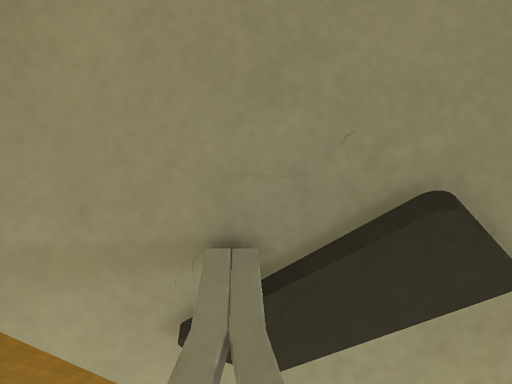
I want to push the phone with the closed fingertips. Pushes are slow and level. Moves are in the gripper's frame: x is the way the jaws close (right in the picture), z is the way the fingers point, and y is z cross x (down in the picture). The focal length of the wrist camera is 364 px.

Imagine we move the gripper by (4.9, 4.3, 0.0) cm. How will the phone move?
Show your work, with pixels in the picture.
The push goes from (232, 261) to (340, 315).
In the picture, it goes mostly right.
The center of mass is at (328, 309).
The push's line passes through the center of mass.
Pushing right, through the center of mass, slides it with almost no turn.
Answer: It slides along with almost no turn.
